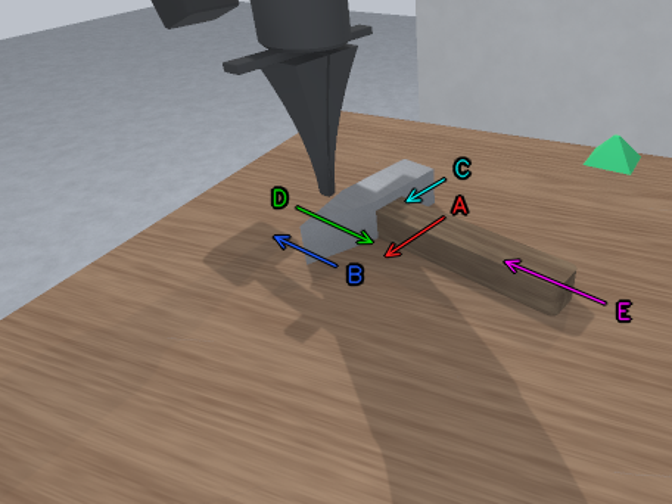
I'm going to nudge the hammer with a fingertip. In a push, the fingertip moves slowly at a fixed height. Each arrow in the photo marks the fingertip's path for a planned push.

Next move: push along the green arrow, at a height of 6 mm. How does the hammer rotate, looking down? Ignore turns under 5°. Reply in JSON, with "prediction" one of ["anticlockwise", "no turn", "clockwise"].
{"prediction": "anticlockwise"}
